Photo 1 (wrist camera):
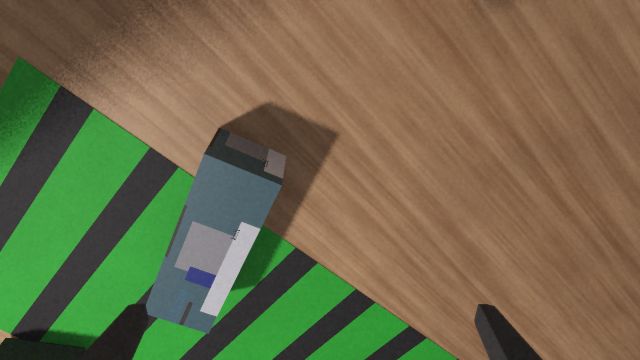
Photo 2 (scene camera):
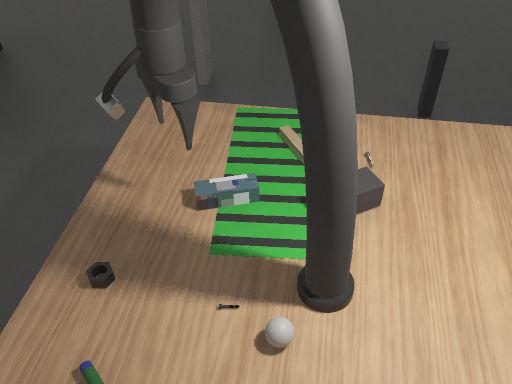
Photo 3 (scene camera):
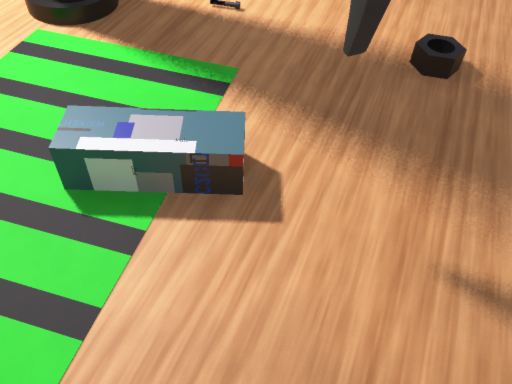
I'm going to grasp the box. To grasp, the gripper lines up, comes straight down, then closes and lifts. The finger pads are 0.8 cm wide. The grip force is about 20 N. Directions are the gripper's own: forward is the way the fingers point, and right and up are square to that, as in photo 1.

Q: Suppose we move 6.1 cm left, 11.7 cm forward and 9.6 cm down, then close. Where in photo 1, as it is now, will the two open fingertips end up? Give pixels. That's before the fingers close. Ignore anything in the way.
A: [142, 286] and [291, 287]

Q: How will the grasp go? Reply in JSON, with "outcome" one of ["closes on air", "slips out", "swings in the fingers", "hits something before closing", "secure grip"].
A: {"outcome": "secure grip"}

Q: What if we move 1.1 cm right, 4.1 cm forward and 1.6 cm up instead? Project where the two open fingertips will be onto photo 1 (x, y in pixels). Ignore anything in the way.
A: [210, 193] and [475, 194]

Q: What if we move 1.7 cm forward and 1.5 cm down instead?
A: [172, 307] and [450, 308]

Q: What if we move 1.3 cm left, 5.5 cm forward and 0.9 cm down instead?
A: [166, 229] and [396, 230]

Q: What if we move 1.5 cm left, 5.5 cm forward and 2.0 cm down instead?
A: [166, 248] and [388, 249]

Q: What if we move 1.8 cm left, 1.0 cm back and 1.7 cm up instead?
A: [45, 291] and [431, 292]

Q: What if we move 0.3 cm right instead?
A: [156, 311] and [485, 312]
